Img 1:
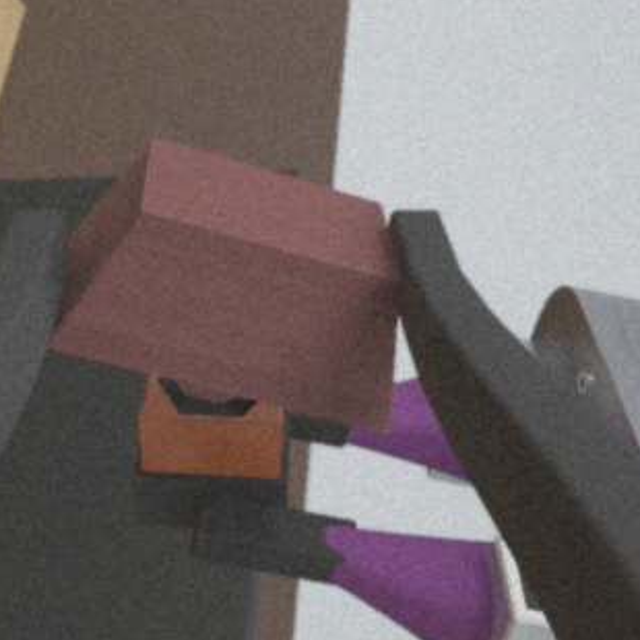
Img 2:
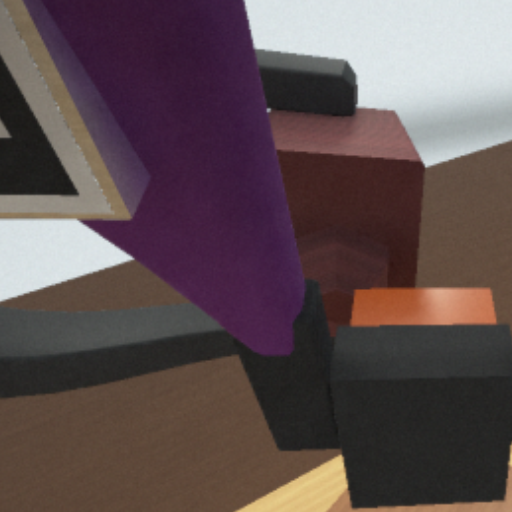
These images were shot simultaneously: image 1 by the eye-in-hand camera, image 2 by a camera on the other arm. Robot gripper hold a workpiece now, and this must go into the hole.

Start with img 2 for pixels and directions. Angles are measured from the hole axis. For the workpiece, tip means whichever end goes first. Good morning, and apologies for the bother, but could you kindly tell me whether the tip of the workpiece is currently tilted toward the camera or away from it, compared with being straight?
Away

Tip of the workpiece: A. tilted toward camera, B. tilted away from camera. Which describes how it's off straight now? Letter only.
B

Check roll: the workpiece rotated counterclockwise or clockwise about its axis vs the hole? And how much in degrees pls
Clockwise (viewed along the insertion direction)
counterclockwise, 4°

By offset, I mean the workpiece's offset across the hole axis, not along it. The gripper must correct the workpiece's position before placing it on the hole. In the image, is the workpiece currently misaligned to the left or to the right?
To the left

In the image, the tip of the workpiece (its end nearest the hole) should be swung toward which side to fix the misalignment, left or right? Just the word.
left

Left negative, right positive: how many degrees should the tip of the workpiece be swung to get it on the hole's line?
-3°
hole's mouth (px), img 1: (215, 380)
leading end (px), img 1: (201, 378)
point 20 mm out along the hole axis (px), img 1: (215, 288)
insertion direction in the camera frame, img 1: [0.00, 0.89, 0.45]
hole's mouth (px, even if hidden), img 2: (425, 346)
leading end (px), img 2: (338, 307)
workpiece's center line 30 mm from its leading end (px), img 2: (343, 196)
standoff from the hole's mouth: 13 mm
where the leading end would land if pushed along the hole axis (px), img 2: (330, 351)
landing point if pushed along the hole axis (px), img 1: (202, 442)

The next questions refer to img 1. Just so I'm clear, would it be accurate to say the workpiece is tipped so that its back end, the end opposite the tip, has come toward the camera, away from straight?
Yes

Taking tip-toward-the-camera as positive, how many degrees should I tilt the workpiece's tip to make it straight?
3 degrees
